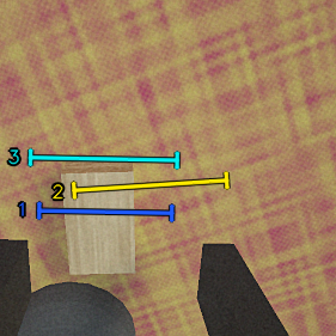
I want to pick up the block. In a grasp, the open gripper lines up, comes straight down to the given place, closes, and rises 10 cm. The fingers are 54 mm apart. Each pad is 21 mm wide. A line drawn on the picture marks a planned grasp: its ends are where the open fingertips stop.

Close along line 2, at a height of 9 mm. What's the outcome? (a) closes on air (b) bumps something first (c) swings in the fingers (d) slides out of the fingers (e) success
b
